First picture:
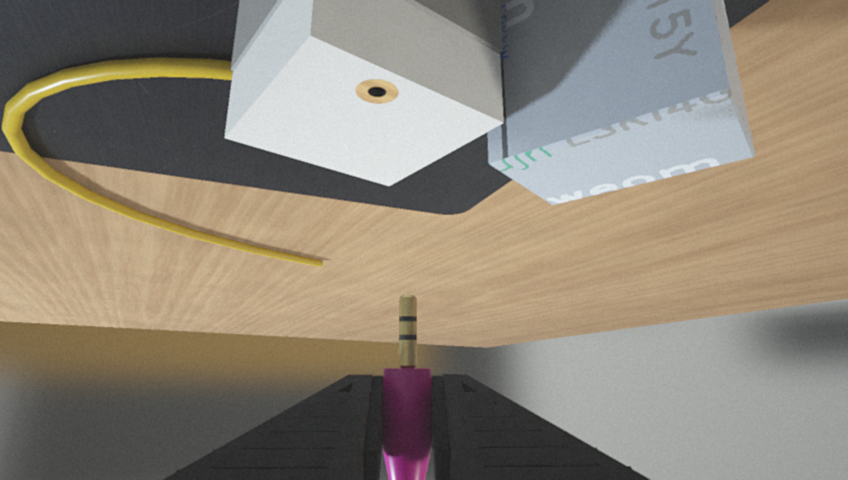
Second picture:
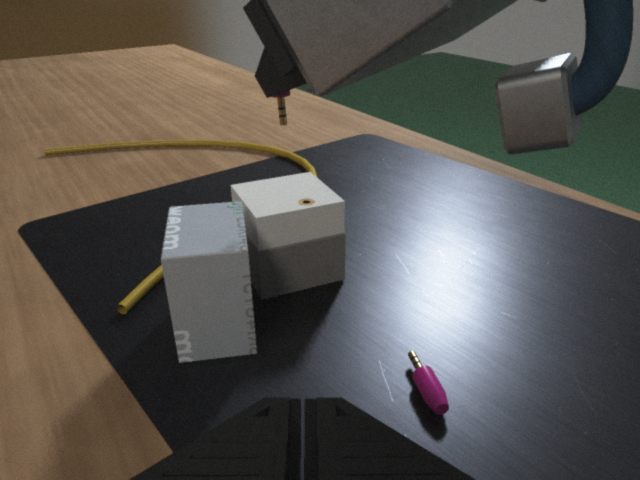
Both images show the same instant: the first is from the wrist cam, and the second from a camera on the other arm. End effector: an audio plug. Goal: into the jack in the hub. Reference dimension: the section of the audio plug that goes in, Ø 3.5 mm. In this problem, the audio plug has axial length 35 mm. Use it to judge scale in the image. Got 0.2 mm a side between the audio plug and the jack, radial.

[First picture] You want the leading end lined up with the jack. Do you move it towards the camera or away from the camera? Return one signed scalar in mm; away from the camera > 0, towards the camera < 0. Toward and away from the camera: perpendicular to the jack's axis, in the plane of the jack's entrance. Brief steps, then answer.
The first picture: leading end at [408, 295], jack at [377, 91]
The second picture: leading end at [283, 125], jack at [306, 202]
Let g be the gap along the axis, d the offset away from the first picture's camera, and s the offset to the right in the first picture
s ≈ 7.1 mm
In the first picture it looks 38.4 mm out along the axis: 0.84 g + 0.54 d - 0.02 s = 38.4
In the second picture it looks -10.1 mm across the axis (right is positive): -0.83 d - 0.56 s = -10.1
Solving: g = 41.1 mm, d = 7.4 mm
=> -7.4
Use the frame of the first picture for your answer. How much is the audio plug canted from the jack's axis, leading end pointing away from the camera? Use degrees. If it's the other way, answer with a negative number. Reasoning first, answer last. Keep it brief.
Leading end at [408, 295]
30 mm back along its center line: [407, 457]
If it were straight, that would be at [406, 459]
The difference has a component of 1.4 px away from the camera
At about 0.67 px/mm, that's 1.4 / 0.67 = 2.1 mm
Its back end leans asin(2.1 / 30) = 4° that way, so its leading end points towards the camera
=> -4
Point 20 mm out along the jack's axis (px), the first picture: [374, 181]
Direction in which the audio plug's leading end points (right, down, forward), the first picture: [0.00, -0.97, 0.23]
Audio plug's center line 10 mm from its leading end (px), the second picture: [281, 104]
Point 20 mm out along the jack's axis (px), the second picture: [305, 165]
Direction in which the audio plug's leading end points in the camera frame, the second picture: [0.07, 0.88, 0.46]
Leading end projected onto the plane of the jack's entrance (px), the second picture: [287, 203]
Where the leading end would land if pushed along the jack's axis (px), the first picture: [409, 112]
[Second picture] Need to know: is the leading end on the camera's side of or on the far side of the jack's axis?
Camera's side
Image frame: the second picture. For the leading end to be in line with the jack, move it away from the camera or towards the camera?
Away
